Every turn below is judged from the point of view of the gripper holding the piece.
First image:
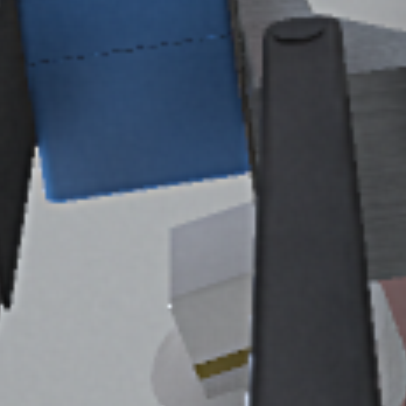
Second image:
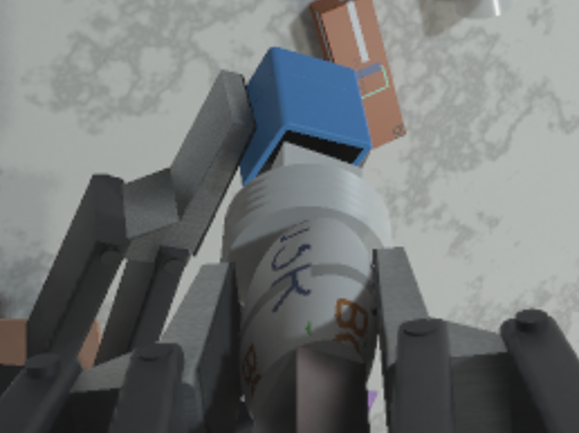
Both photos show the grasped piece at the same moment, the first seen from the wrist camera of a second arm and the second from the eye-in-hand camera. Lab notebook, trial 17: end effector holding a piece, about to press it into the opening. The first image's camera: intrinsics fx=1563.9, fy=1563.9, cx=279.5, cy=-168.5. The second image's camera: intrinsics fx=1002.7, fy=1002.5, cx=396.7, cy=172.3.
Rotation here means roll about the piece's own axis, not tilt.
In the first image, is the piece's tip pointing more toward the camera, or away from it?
Toward
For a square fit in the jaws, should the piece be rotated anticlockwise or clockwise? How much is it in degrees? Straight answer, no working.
Anticlockwise, 28°
